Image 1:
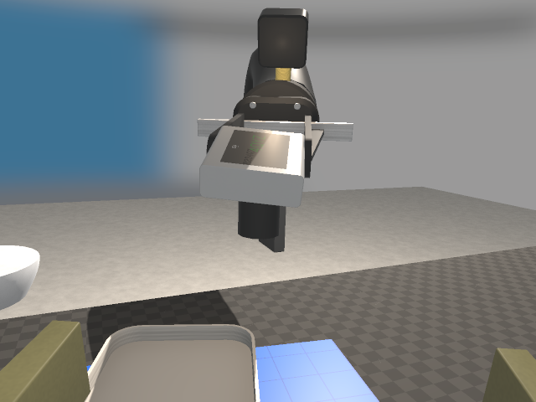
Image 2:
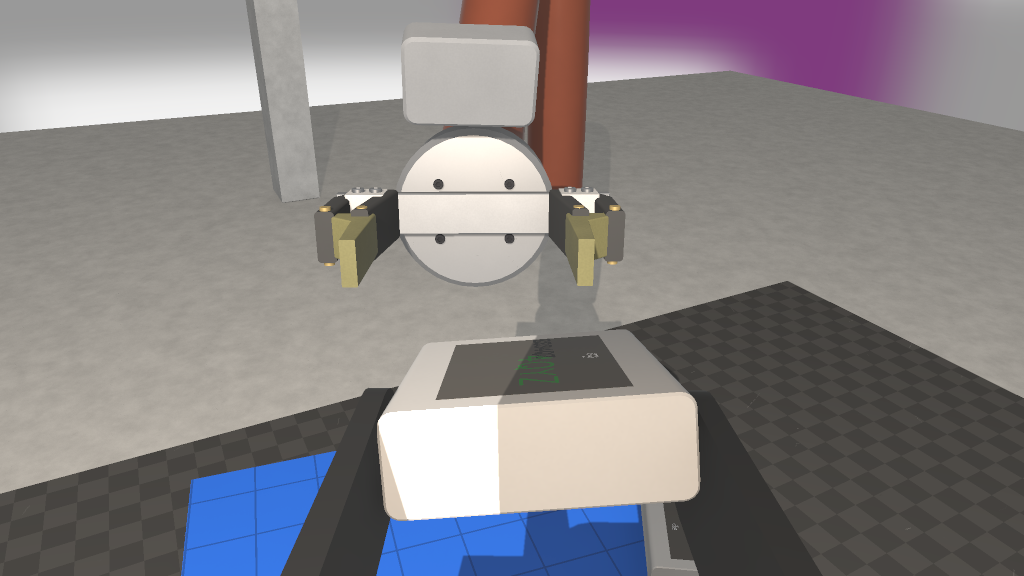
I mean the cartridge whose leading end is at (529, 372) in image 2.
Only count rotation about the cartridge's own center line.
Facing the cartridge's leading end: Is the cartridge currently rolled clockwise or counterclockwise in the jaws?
clockwise

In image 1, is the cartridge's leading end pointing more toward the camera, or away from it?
toward

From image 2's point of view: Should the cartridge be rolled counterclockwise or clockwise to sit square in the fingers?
clockwise
